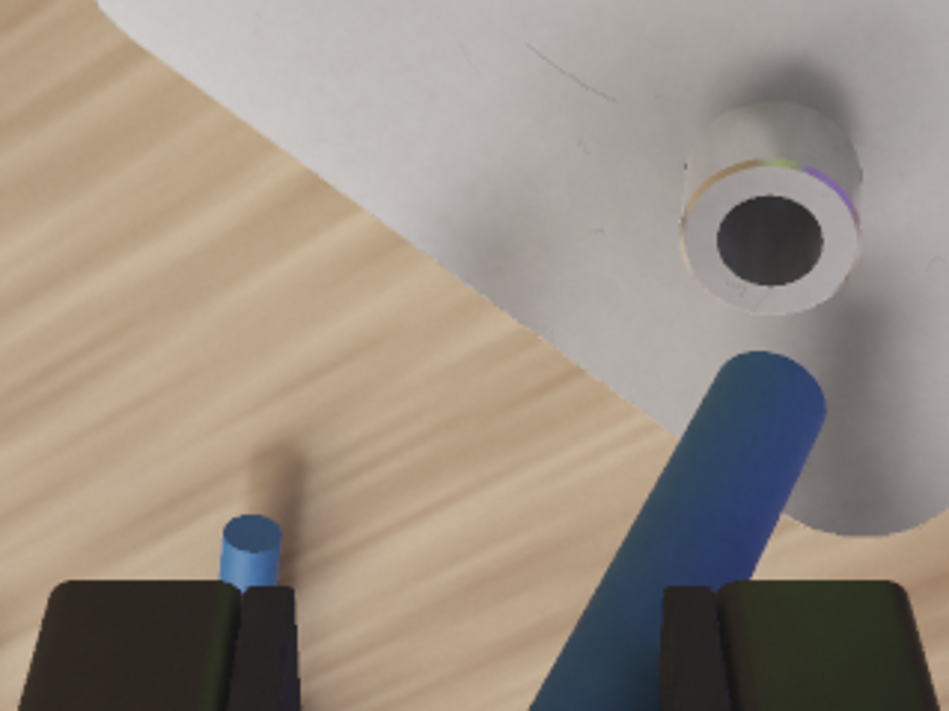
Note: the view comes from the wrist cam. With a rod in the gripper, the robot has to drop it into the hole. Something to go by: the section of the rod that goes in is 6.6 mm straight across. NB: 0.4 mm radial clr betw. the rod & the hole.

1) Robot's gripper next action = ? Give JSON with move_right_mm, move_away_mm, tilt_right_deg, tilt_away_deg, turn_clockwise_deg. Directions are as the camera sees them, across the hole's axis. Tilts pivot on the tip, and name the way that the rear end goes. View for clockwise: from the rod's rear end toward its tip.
{"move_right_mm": -0.3, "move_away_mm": 5.6, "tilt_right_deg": 15, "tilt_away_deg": 0, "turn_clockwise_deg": 0}
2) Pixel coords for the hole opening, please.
[770, 241]
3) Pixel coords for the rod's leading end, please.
[769, 400]
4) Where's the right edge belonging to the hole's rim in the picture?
[823, 243]
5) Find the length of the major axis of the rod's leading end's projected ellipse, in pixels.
118
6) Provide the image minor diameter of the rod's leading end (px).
91
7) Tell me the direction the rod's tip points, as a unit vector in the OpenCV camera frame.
[0.39, -0.48, 0.79]
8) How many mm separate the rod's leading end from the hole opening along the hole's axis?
27 mm
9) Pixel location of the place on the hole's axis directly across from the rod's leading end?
[760, 479]
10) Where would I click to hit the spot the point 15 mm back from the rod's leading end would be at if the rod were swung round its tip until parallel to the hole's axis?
[763, 570]
